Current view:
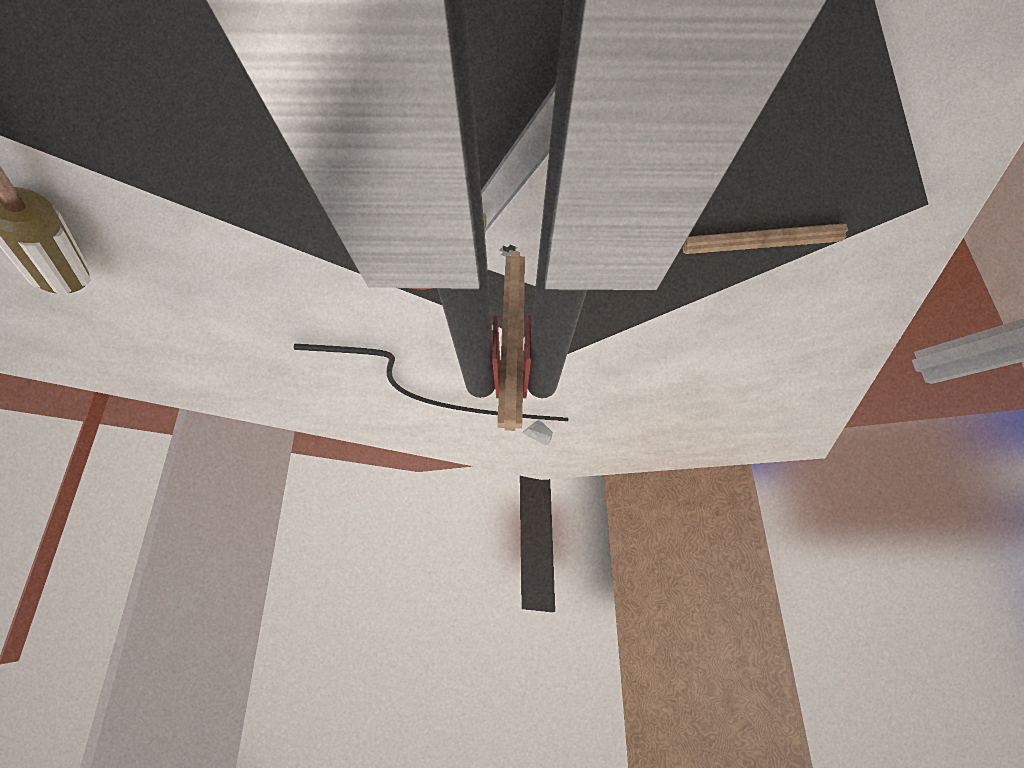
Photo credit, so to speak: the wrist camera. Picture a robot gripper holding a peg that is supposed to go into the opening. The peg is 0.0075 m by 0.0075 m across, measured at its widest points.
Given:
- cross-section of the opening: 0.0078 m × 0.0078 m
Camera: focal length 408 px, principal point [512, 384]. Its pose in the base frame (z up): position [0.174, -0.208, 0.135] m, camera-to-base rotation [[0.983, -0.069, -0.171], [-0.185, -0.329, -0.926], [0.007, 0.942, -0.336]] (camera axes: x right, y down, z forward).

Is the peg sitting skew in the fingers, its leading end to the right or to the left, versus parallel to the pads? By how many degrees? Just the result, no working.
right, 1°
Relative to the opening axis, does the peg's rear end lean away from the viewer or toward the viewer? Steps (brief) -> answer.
If it were straight, the peg would be seen about 53° from end-on
It's seen about 43° from end-on
Its rear end leans 53 - 43 = 10° toward the viewer, so its leading end points away from the viewer
Answer: toward
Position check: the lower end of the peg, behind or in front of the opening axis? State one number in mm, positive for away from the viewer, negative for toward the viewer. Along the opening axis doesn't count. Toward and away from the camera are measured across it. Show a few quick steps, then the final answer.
Leading end at [515, 259], opening at [509, 251]
Gap along the axis ≈ 9.9 mm
Pushed straight in, it lands at [515, 238]
Its miss has a component of 12.4 px toward the viewer
Scale that way ≈ 1.6 px/mm
Offset = 12.4 / 1.6 = 7.8 mm
Answer: -7.8
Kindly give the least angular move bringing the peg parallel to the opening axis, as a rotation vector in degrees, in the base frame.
[11, 0, 0]
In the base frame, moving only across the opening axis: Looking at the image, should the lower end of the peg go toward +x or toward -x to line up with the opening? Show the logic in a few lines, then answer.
Move to the right ≈ -2.5 mm, along [0.98, -0.18, 0.00]
Move away from the viewer ≈ 7.7 mm, along [-0.18, -0.98, 0.00]
x: -2.5 × 0.98 + 7.7 × -0.18 = -3.8 mm
Answer: -x
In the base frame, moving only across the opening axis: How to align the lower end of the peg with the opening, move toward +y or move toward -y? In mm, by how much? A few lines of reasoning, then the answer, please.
Move to the right ≈ -2.5 mm, along [0.98, -0.18, 0.00]
Move away from the viewer ≈ 7.7 mm, along [-0.18, -0.98, 0.00]
y: -2.5 × -0.18 + 7.7 × -0.98 = -7.1 mm
Answer: -y, 7.1 mm
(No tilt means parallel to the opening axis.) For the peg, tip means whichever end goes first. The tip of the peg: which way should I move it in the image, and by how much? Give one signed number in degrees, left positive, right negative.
2°
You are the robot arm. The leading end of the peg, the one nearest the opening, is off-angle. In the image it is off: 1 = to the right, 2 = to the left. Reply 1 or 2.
1
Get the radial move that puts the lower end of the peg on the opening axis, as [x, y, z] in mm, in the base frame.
[-3.8, -7.1, 0.0]
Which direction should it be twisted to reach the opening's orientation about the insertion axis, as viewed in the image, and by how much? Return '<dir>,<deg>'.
clockwise,31
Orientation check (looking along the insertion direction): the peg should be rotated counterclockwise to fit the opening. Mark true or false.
False
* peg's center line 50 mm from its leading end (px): [511, 366]
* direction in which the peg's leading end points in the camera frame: [0.03, -0.86, 0.51]
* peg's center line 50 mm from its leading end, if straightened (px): [516, 379]
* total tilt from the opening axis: 11°
